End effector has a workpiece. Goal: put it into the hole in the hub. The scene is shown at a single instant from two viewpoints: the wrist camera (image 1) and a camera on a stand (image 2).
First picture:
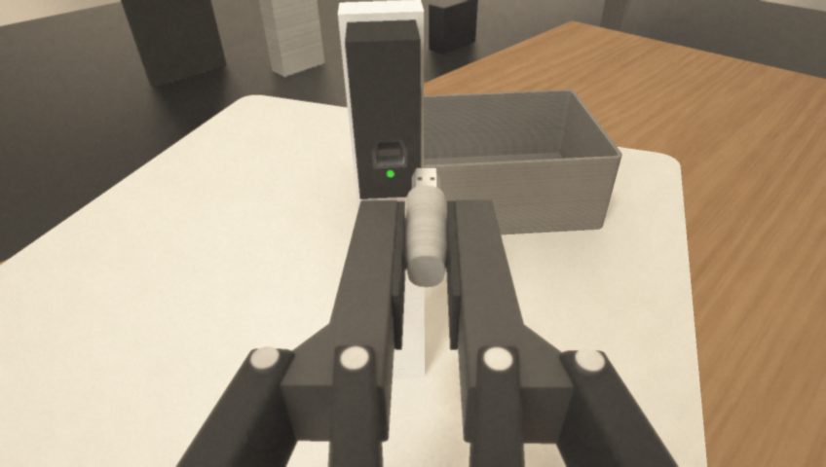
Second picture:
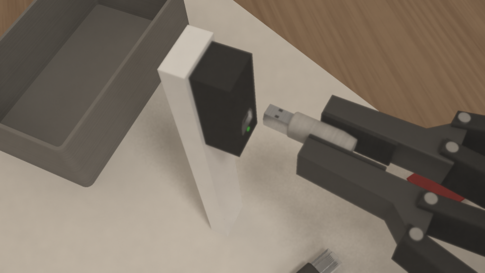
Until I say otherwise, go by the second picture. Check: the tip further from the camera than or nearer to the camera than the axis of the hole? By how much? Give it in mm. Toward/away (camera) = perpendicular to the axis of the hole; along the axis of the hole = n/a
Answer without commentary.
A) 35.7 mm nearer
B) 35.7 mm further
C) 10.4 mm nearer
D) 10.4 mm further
D
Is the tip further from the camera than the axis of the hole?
yes
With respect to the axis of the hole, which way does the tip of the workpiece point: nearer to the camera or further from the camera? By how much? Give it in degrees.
further, 2.5°
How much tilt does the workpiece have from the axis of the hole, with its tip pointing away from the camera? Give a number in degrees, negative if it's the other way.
2.5
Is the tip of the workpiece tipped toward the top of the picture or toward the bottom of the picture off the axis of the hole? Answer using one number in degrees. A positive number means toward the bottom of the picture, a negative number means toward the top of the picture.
-4.4
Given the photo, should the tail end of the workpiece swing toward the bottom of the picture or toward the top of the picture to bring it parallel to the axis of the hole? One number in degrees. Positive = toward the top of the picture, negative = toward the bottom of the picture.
4.4
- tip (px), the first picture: (426, 178)
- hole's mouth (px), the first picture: (389, 153)
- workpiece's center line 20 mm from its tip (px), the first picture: (426, 220)
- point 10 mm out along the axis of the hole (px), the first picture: (390, 172)
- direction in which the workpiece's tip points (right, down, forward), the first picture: [0.02, -0.63, 0.78]
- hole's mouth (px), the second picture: (246, 120)
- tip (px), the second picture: (267, 113)
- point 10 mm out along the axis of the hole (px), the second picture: (269, 128)
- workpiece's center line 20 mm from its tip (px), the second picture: (309, 131)
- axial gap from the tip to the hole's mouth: 4.5 mm
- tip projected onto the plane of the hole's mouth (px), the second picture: (257, 109)
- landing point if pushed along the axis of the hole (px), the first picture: (424, 170)
